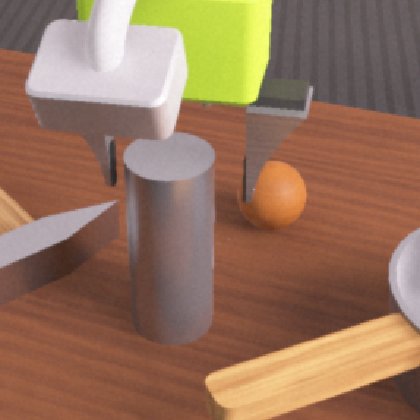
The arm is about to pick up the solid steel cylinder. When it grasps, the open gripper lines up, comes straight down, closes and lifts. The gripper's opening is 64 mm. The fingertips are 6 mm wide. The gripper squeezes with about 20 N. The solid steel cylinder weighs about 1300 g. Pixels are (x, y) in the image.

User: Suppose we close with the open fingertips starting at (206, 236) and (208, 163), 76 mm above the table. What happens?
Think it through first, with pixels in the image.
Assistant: Way in: clear.
The fingers overlap it by 30 mm from their tips.
They meet a corner or a slope.
That's too steep for friction to hold.
Answer: It slips out as the fingers close.
